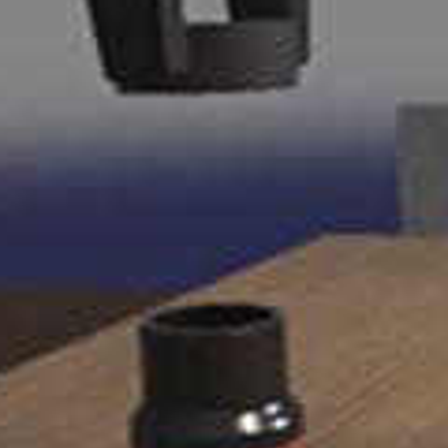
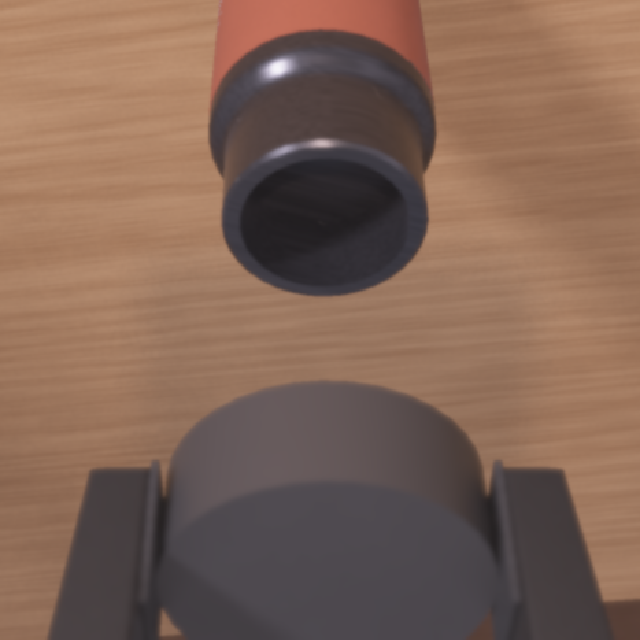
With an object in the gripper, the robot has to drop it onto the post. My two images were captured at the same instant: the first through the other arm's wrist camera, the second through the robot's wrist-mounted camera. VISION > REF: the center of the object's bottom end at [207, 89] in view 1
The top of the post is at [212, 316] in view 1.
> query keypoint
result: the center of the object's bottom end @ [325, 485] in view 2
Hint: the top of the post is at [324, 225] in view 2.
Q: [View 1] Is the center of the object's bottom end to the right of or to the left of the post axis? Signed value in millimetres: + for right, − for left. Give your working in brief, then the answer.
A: Leading end at [207, 89], post at [212, 316]
Gap along the axis ≈ 40.1 mm
Pushed straight on, it lands at [219, 316]
Its miss has a component of 6.8 px right
Scale that way ≈ 5.68 px/mm
Offset = 6.8 / 5.68 = 1.2 mm
Answer: 1.2
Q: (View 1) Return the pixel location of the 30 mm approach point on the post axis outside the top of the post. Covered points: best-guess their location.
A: [203, 148]
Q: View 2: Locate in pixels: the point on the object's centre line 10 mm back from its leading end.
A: [326, 574]
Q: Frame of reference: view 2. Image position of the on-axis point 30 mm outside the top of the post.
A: [329, 412]
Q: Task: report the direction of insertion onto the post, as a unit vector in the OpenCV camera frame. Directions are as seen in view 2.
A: [0.00, -0.60, 0.80]
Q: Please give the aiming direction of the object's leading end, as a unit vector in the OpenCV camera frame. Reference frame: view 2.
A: [0.00, -0.60, 0.80]
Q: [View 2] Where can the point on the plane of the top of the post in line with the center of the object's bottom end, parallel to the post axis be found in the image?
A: [319, 219]
